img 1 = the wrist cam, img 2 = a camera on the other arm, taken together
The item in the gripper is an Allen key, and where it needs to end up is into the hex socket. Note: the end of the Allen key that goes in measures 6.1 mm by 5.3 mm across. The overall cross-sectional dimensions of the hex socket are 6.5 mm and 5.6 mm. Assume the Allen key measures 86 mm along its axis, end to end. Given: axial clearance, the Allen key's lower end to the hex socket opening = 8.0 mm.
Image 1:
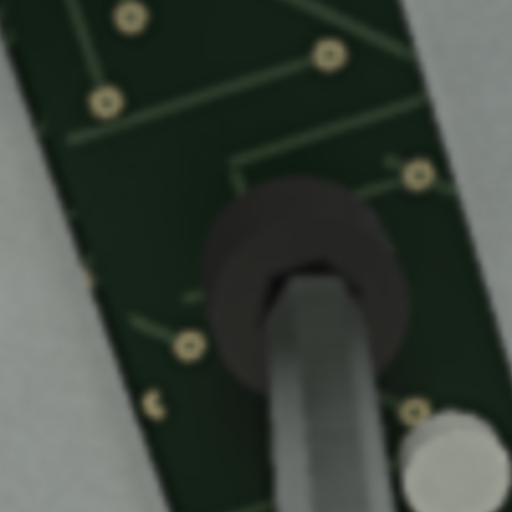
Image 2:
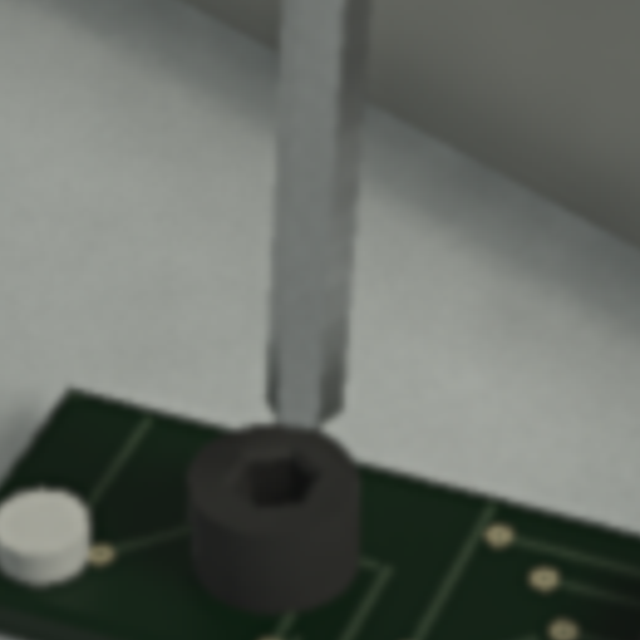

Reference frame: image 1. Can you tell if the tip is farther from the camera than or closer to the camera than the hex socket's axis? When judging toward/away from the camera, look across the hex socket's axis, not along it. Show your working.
Image 1: tip at [314, 315], hex socket at [310, 311]
Image 2: tip at [303, 408], hex socket at [273, 477]
Let g be the gap along the axis, d the offset away from image 1's camera, and s the offset to the right in image 1
s ≈ 0.2 mm
In image 1 it looks 0.3 mm out along the axis: 0.38 g + 0.93 d = 0.3
In image 2 it looks 5.1 mm out along the axis: 0.75 g + 0.27 d - 0.6 s = 5.1
Solving: g = 8.0 mm, d = -3.0 mm
Final answer: Closer
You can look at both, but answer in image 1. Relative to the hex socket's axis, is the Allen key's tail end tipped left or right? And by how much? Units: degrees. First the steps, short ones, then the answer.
Tip at [314, 315]
20 mm back along its center line: [327, 434]
If it were straight, that would be at [358, 441]
The difference has a component of 27.0 px left
At about 17.57 px/mm, that's 27.0 / 17.57 = 1.5 mm
Its tail end leans asin(1.5 / 20) = 4° that way, so its tip points right
Final answer: Left, 4 deg
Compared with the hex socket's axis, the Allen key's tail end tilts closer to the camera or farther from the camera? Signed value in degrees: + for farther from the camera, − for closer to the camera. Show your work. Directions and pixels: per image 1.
If it were straight, the Allen key would be seen about 22° from end-on
It's seen about 20° from end-on
Its tail end leans 22 - 20 = 2° closer to the camera, so its tip points farther from the camera
Final answer: -2
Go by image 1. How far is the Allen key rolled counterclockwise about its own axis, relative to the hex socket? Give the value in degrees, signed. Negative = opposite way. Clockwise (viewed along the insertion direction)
-17
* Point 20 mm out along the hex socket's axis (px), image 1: [350, 430]
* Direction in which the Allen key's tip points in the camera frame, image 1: [0.00, -0.34, 0.94]
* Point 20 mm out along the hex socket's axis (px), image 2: [264, 274]
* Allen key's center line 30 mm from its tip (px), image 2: [323, 68]
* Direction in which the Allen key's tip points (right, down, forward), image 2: [-0.03, 0.77, 0.64]
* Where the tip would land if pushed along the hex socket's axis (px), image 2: [306, 487]
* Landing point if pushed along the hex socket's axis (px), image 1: [299, 271]
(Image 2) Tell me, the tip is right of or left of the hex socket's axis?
Right
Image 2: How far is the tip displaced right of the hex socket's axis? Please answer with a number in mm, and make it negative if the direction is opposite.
2.6
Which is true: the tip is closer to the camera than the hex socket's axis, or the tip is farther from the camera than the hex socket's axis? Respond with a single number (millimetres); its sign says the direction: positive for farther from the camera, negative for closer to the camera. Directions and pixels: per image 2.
-1.4
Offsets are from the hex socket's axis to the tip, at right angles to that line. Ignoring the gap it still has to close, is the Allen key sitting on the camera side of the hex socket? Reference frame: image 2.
Yes
